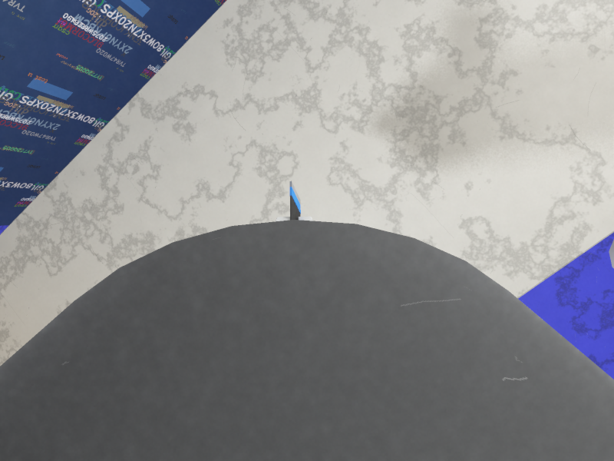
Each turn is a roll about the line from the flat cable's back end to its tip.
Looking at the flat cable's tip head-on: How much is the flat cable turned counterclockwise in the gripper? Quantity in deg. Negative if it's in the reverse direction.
-19
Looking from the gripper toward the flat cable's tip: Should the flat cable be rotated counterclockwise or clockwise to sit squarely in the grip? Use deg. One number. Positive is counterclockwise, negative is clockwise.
-19
